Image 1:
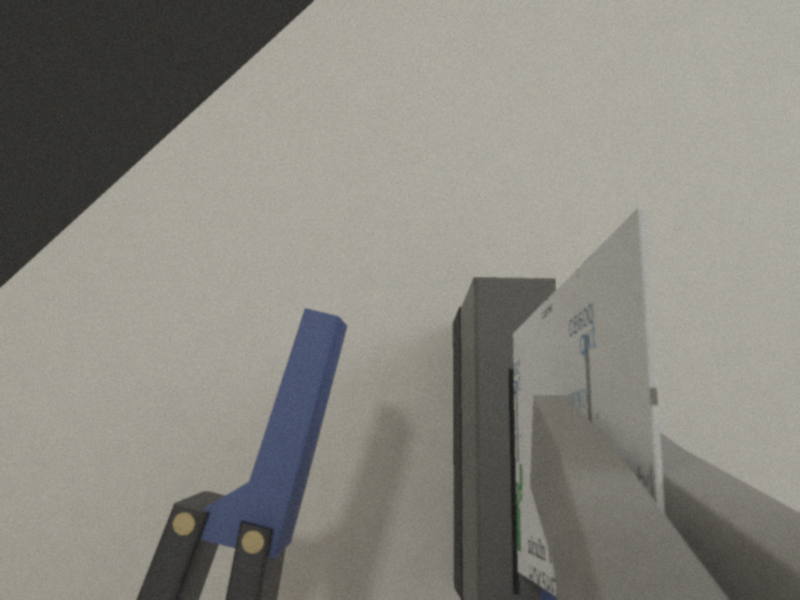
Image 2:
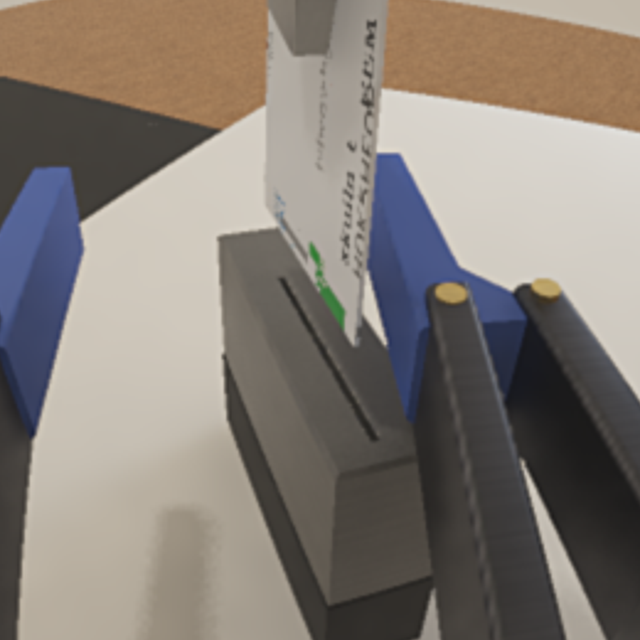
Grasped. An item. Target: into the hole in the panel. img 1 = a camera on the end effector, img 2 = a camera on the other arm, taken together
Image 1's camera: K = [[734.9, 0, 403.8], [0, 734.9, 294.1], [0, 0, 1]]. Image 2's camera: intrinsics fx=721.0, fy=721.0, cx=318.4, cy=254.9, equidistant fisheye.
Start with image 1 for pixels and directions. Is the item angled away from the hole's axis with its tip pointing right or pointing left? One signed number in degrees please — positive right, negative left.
-1.3
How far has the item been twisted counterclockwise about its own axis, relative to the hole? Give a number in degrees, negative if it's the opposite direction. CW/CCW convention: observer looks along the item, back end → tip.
-0.2
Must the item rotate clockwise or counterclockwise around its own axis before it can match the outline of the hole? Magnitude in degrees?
0.2° counterclockwise
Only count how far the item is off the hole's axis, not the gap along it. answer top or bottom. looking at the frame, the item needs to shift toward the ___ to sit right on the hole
bottom
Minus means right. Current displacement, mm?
1.4 mm
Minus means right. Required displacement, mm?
-1.4 mm
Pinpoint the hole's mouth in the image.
(513, 478)
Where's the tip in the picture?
(517, 448)
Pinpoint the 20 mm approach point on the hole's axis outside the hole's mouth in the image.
(528, 477)
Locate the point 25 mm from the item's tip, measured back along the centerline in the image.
(541, 443)
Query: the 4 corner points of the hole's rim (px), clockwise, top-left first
(508, 372), (514, 372), (519, 591), (513, 591)
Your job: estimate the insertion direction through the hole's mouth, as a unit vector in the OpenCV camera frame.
[-0.02, 0.25, 0.97]
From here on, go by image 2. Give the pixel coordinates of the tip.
(304, 265)
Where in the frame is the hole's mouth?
(321, 346)
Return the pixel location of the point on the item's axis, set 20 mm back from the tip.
(308, 166)
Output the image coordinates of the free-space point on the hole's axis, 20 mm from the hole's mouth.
(324, 256)
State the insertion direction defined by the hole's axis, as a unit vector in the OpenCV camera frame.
[-0.02, 0.87, 0.49]
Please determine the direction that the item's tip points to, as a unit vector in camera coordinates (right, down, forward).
[-0.04, 0.87, 0.49]
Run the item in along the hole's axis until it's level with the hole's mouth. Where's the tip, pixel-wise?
(303, 329)
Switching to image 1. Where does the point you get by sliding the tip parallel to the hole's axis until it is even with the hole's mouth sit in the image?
(507, 450)
